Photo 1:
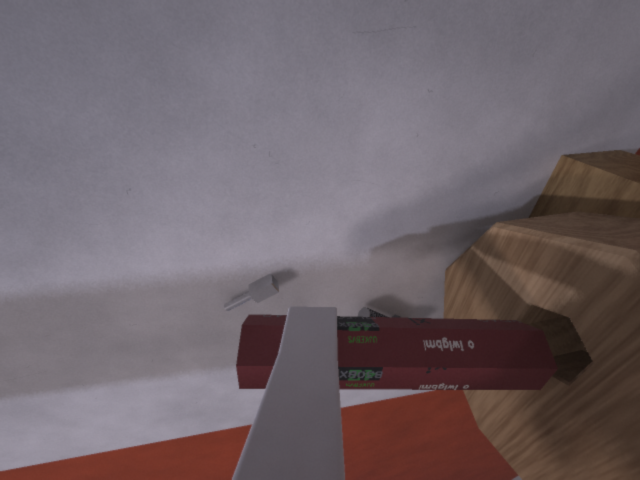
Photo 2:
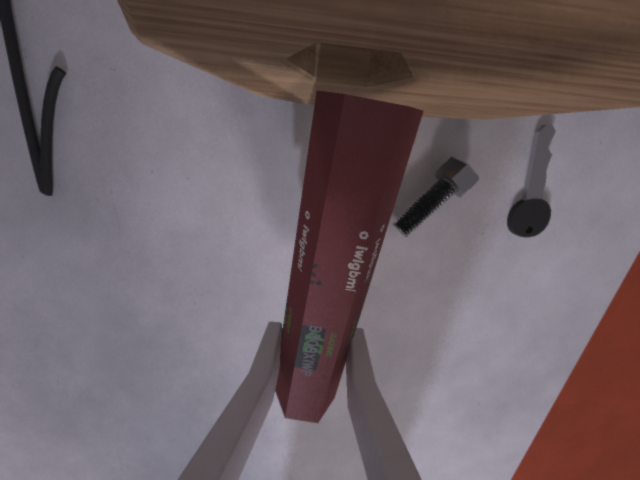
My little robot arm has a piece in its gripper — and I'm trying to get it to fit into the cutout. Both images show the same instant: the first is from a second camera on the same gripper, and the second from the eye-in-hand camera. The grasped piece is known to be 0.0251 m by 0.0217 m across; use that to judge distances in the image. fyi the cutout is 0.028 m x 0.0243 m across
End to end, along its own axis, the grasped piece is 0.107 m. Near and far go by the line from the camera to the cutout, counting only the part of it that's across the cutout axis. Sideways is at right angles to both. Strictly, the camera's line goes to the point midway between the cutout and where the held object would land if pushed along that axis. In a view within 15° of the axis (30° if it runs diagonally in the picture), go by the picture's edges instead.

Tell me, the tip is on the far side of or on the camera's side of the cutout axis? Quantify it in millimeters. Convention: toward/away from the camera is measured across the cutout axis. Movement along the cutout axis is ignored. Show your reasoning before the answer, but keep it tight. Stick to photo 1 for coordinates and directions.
Photo 1: tip at x=527, y=353, cutout at x=547, y=341
Photo 2: tip at x=370, y=100, cutout at x=347, y=69
Let g be the gap along the axis, d the offset away from photo 1's camera, and s the offset downward in photo 1
s ≈ 2.2 mm
In photo 1 it looks 7.8 mm out along the axis: 0.72 g + 0.69 d - 0.01 s = 7.8
In photo 2 it looks 5.8 mm across the axis (right is positive): 0.86 d + 0.51 s = 5.8
Solving: g = 5.7 mm, d = 5.4 mm
So: 5.4 mm to the far side
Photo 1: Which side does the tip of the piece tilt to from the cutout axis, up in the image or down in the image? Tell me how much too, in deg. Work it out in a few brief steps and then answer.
Tip at x=527, y=353
50 mm back along its center line: x=400, y=351
If it were straight, that would be at x=407, y=380
The difference has a component of 30.1 px up in the image
At about 3.1 px/mm, that's 30.1 / 3.1 = 9.7 mm
Its tail end leans asin(9.7 / 50) = 11° that way, so its tip points down in the image
So: 11 degrees down
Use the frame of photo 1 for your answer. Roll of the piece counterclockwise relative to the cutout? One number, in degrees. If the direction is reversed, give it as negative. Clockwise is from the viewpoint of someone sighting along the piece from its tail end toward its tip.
+5
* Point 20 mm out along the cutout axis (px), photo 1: x=501, y=352
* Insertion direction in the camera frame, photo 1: [0.98, -0.13, 0.17]
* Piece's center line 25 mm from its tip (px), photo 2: x=347, y=203
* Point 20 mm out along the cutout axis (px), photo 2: x=338, y=163
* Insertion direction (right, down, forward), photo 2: [0.08, -0.95, -0.29]
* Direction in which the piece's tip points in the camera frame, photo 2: [0.17, -0.88, -0.45]
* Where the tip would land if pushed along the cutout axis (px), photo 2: x=373, y=72
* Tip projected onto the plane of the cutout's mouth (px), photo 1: x=539, y=350
